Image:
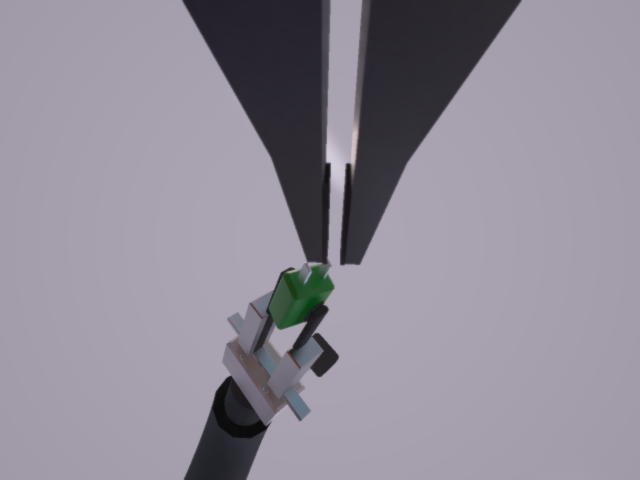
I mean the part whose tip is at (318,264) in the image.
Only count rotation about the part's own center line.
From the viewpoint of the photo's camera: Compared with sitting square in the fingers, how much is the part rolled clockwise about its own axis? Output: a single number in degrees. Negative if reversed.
16
